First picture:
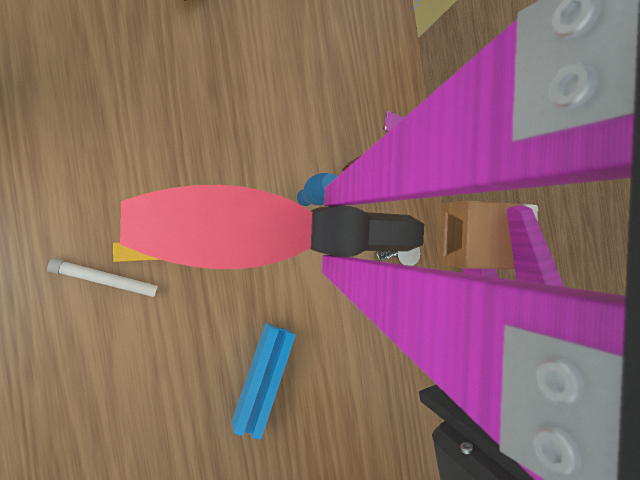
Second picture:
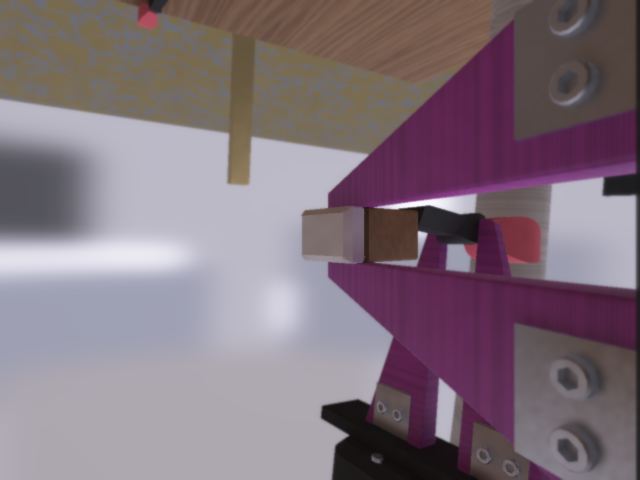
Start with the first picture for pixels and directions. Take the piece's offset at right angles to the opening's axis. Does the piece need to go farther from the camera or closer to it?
Closer to the camera, by 6.0 mm.

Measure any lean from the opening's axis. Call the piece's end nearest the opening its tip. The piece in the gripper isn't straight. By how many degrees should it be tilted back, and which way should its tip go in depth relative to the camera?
7°, tip toward the camera

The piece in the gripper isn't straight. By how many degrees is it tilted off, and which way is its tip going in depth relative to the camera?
7°, tip away from the camera
